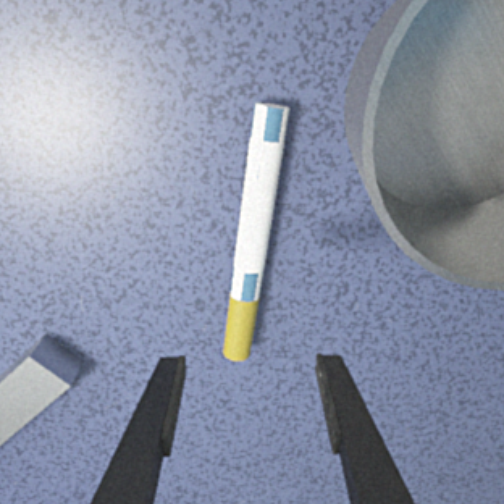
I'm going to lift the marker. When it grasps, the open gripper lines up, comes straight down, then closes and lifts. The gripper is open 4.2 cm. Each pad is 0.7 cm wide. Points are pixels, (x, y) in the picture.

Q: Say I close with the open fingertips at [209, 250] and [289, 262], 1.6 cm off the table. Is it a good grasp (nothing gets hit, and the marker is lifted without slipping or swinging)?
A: No.
